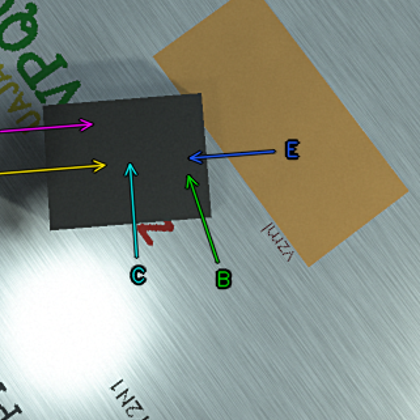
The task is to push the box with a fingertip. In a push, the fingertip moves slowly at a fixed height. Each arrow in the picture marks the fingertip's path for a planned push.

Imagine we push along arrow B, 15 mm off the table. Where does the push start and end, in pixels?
From [217, 261] to [188, 176]

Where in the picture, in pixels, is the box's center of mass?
[129, 162]

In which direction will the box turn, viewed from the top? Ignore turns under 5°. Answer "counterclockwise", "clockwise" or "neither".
counterclockwise
